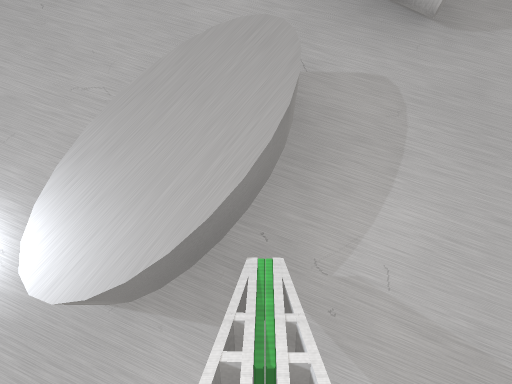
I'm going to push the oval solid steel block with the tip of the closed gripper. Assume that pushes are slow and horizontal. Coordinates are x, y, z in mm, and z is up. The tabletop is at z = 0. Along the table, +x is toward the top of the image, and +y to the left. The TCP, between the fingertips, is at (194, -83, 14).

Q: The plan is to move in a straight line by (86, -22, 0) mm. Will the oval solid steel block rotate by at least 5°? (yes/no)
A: no
